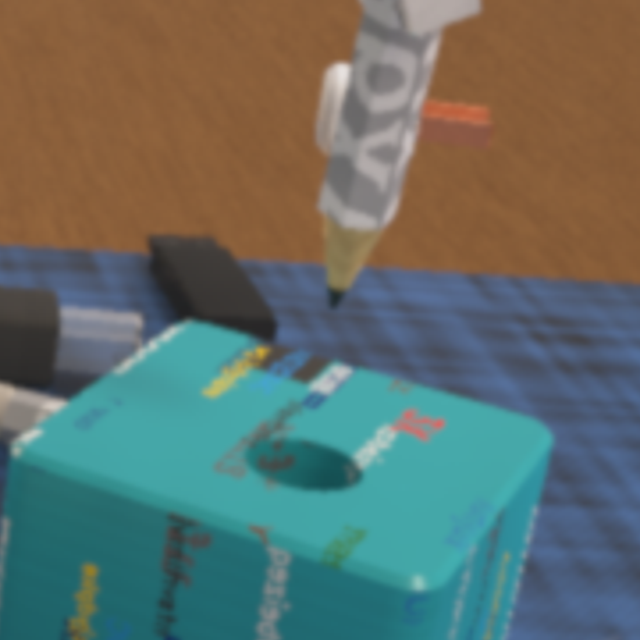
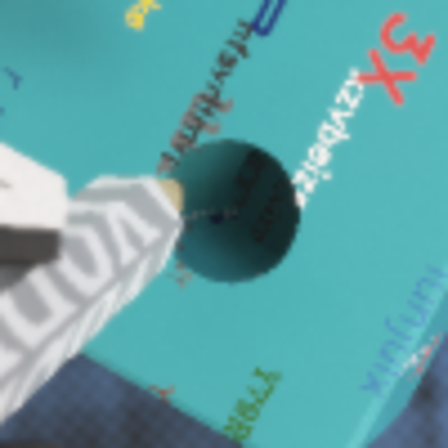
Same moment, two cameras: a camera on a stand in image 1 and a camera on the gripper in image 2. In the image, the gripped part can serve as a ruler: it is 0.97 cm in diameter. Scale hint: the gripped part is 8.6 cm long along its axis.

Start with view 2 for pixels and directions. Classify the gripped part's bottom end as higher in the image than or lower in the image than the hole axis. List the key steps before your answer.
Leading end at [178, 184], hole at [229, 211]
Gap along the axis ≈ 20.9 mm
Pushed straight in, it lands at [236, 173]
Its miss has a component of 35.6 px up in the image
Scale that way ≈ 9.34 px/mm
Offset = 35.6 / 9.34 = 3.8 mm
Answer: Higher
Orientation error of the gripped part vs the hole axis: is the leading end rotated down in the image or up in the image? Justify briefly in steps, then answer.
Leading end at [178, 184]
30 mm back along its center line: [69, 274]
If it were straight, that would be at [64, 204]
The difference has a component of 69.9 px down in the image
At about 12.64 px/mm, that's 69.9 / 12.64 = 5.5 mm
Its tail end leans asin(5.5 / 30) = 11° that way, so its leading end points up in the image
Answer: Up
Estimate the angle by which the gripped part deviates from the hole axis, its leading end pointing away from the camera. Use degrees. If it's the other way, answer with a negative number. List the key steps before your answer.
Leading end at [178, 184]
30 mm back along its center line: [69, 274]
If it were straight, that would be at [64, 204]
The difference has a component of 14.6 px away from the camera
At about 12.05 px/mm, that's 14.6 / 12.05 = 1.2 mm
Its tail end leans asin(1.2 / 30) = 2° that way, so its leading end points towards the camera
Answer: -2
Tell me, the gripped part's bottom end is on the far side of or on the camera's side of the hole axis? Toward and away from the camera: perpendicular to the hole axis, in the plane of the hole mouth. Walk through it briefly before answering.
View 2: leading end at [178, 184], hole at [229, 211]
View 1: leading end at [332, 307], hole at [303, 464]
Let g be the gap along the axis, d the offset away from view 2's camera, and s the offset downward in view 2
s ≈ -3.8 mm
In view 2 it looks 4.0 mm out along the axis: 0.28 g + 0.96 d + 0.03 s = 4.0
In view 1 it looks 20.7 mm out along the axis: 0.91 g - 0.18 d - 0.38 s = 20.7
Solving: g = 20.8 mm, d = -1.8 mm
Answer: Camera's side
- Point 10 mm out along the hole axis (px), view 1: [316, 395]
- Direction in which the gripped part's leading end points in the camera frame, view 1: [-0.07, 0.82, 0.57]
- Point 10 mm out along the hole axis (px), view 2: [202, 218]
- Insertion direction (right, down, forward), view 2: [0.12, -0.13, 0.99]
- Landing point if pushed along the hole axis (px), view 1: [305, 451]
